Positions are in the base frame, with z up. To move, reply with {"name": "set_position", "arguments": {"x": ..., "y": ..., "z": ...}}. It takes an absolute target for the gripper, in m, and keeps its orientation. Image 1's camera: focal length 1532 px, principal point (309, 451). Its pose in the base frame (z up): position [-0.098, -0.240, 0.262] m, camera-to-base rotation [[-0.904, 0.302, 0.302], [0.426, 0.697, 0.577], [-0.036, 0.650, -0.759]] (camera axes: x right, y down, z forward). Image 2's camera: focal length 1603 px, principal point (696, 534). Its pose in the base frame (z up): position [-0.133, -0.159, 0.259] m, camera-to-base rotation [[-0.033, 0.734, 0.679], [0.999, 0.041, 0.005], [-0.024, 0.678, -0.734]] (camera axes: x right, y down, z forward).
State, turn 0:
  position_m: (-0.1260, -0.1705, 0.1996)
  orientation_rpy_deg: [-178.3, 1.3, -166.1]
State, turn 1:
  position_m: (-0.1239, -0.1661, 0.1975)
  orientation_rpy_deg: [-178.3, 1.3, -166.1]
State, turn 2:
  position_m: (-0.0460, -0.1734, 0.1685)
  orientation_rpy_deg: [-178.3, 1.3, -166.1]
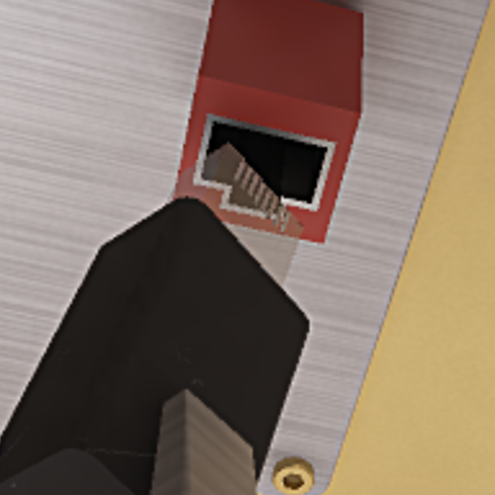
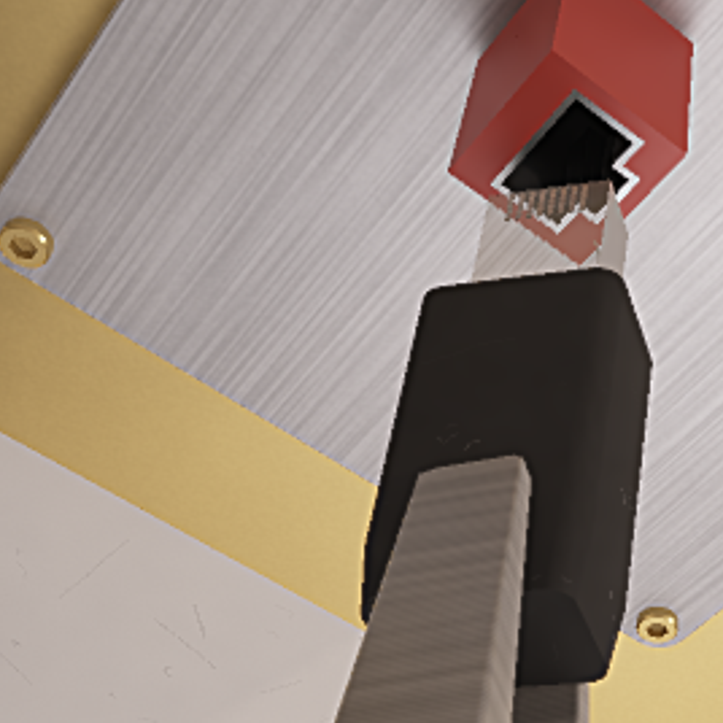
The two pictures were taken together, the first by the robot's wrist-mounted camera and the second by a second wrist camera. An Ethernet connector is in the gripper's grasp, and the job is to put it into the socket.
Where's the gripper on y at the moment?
-0.1734

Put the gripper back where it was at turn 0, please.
{"name": "set_position", "arguments": {"x": -0.1260, "y": -0.1705, "z": 0.1996}}
